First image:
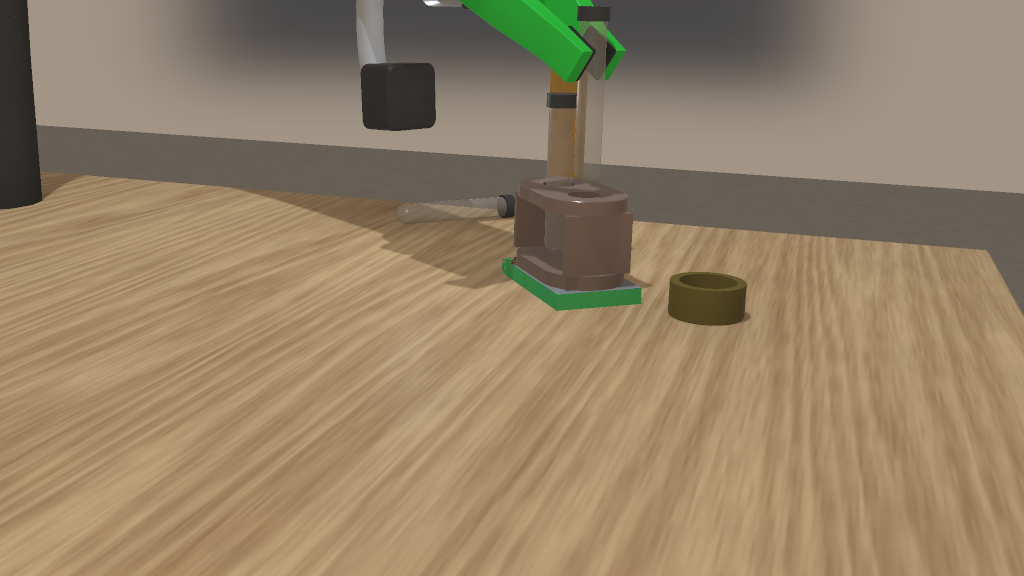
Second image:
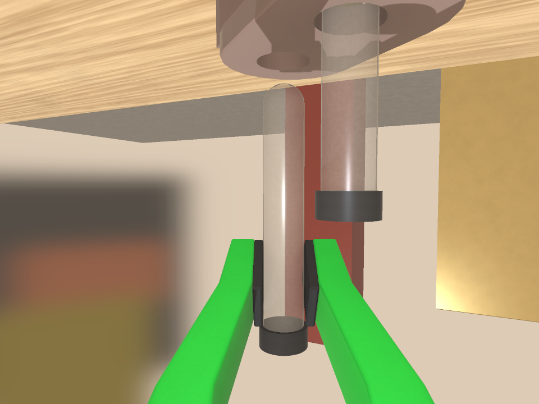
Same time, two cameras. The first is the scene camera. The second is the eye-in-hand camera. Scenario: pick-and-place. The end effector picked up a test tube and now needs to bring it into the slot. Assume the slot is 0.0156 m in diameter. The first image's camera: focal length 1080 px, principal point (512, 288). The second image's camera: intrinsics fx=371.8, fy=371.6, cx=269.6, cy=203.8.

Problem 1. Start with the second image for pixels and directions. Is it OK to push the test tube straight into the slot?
Yes. It's lined up and straight, so slide it straight in.
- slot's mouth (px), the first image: (584, 194)
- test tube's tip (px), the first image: (586, 181)
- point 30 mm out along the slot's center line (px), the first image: (587, 128)
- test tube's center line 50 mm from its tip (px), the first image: (591, 69)
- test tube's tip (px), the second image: (283, 84)
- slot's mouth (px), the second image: (283, 61)
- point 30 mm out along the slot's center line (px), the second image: (283, 167)
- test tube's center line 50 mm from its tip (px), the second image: (283, 256)
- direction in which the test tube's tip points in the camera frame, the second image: [0.00, -1.00, -0.05]
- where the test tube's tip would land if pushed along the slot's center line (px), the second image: (283, 62)
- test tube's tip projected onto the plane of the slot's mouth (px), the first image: (586, 195)
